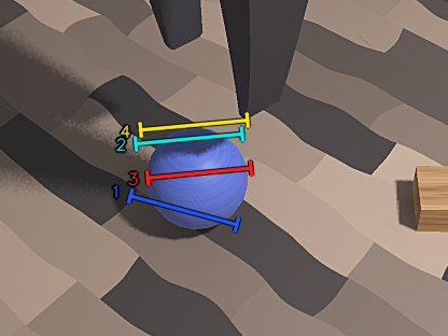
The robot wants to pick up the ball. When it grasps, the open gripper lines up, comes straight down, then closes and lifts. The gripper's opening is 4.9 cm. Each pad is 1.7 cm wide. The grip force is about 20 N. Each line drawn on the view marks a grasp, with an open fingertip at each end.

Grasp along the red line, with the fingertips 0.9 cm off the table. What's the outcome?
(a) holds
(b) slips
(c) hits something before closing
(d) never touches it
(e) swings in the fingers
a
